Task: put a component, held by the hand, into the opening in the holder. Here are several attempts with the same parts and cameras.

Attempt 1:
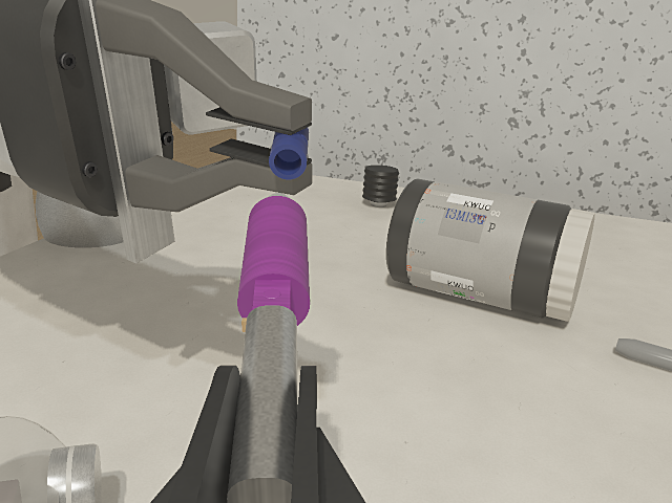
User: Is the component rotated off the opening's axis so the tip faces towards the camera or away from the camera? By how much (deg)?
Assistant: Away, 1°

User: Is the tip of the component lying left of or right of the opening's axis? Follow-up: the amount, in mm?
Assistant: Left, 0.7 mm

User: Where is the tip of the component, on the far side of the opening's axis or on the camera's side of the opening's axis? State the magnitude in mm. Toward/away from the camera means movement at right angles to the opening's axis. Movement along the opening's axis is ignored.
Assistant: Far side, 2.5 mm
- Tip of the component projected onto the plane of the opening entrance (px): (283, 170)

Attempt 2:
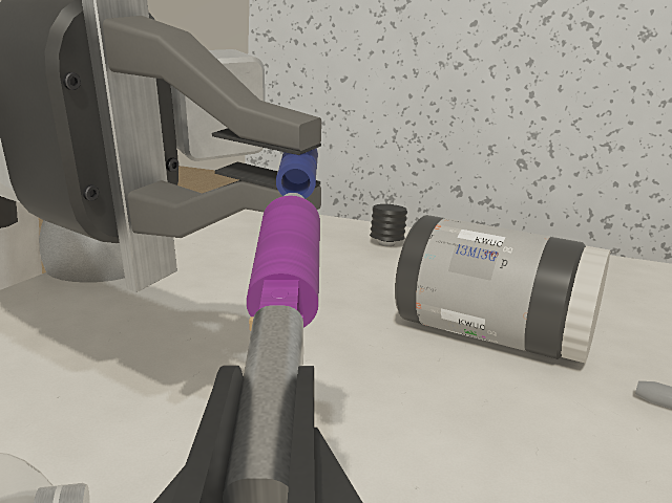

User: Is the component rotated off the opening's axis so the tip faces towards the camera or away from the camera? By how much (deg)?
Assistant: Towards, 4°

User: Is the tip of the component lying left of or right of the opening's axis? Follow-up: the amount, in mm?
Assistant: Right, 0.3 mm

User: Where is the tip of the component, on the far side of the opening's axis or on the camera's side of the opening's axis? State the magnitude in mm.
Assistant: Far side, 1.5 mm
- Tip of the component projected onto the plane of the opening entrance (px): (296, 188)

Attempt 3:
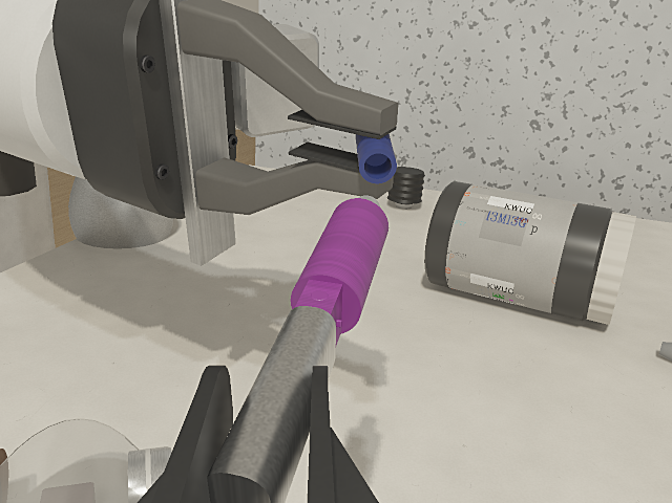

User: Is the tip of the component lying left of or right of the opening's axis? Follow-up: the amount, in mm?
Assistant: Left, 4.1 mm

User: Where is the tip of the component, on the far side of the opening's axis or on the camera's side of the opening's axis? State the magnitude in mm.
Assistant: Far side, 0.7 mm
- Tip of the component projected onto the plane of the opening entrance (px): (362, 171)
